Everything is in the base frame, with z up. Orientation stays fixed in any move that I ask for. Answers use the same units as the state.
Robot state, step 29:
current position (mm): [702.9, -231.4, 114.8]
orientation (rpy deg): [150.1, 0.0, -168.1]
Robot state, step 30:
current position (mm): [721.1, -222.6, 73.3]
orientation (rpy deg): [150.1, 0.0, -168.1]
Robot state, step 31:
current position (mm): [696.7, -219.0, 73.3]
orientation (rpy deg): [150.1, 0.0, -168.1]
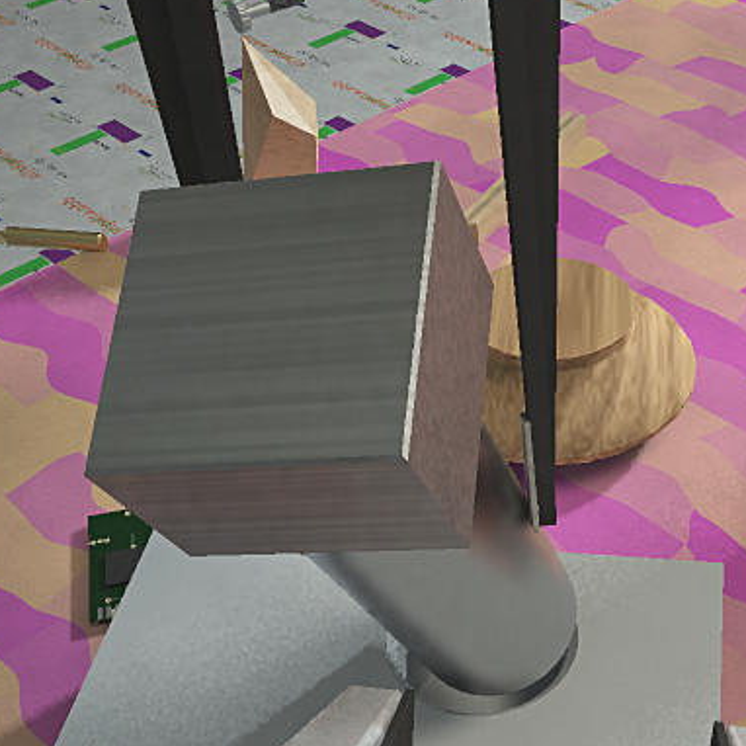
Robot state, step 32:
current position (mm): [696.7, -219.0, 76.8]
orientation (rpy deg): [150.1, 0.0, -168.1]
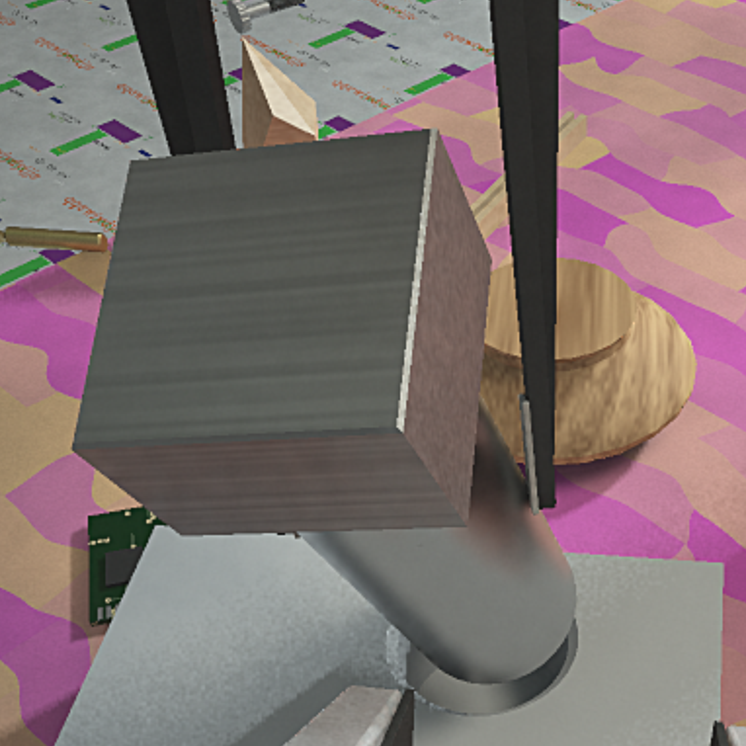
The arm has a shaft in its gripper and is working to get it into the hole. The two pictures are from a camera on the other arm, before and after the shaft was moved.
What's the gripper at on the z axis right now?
76.8 mm

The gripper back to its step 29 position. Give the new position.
[702.9, -231.4, 114.8]

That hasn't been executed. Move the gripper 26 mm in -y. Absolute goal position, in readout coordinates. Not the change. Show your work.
Now at [696.7, -219.0, 76.8]
Move by [0.0, -26.0, 0.0]
x: 696.7 + 0.0 = 696.7
y: -219.0 - 26.0 = -245.0
z: 76.8 + 0.0 = 76.8
So: [696.7, -245.0, 76.8]
